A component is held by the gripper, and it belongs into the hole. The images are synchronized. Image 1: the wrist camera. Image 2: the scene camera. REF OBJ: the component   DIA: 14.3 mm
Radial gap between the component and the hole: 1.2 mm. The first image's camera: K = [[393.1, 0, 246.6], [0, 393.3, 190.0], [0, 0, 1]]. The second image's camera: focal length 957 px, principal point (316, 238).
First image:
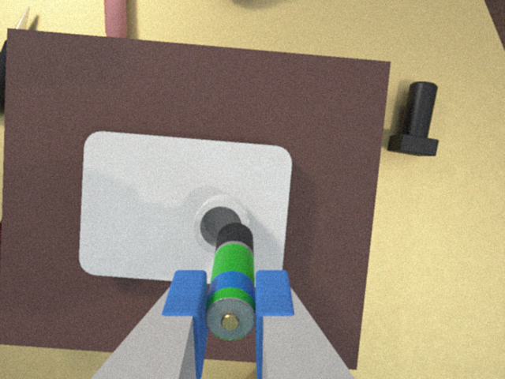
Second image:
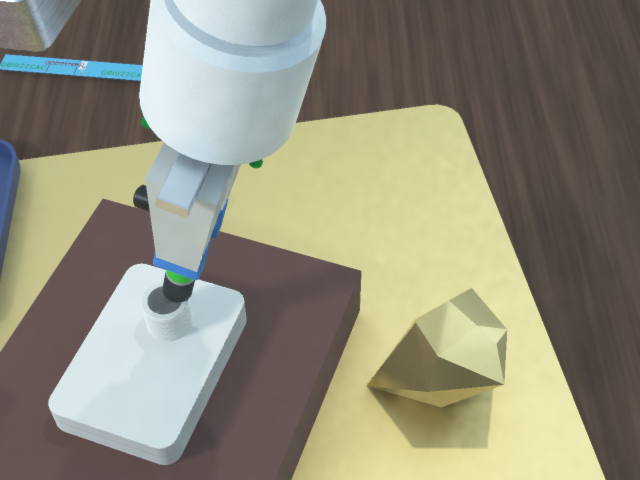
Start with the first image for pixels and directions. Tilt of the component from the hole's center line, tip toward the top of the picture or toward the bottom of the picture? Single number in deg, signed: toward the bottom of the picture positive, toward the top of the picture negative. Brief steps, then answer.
Tip at (235, 238)
50 mm back along its center line: (230, 320)
If it were straight, that would be at (232, 277)
The difference has a component of 44.8 px toward the bottom of the picture
At about 3.56 px/mm, that's 44.8 / 3.56 = 12.6 mm
Its tail end leans asin(12.6 / 50) = 15° that way, so its tip points toward the top of the picture
Answer: -15

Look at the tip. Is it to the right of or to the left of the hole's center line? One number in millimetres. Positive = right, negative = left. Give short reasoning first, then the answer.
Tip at (235, 238), hole at (221, 227)
Gap along the axis ≈ 1.8 mm
Pushed straight in, it lands at (235, 237)
Its miss has a component of 14.4 px right
Scale that way ≈ 2.5 px/mm
Offset = 14.4 / 2.5 = 5.8 mm
Answer: 5.8

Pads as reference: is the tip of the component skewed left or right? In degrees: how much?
0°

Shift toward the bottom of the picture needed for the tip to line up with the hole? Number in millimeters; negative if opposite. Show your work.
Tip at (235, 238), hole at (221, 227)
Gap along the axis ≈ 1.8 mm
Pushed straight in, it lands at (235, 237)
Its miss has a component of 10.6 px toward the bottom of the picture
Scale that way ≈ 2.46 px/mm
Offset = 10.6 / 2.46 = 4.3 mm
Answer: -4.3
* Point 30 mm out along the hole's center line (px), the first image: (216, 243)
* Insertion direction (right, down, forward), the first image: [-0.01, -0.09, 1.00]
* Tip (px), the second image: (177, 289)
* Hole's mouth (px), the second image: (165, 299)
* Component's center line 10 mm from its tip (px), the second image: (179, 279)
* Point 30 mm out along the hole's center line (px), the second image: (156, 261)
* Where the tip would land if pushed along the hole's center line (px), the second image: (177, 292)
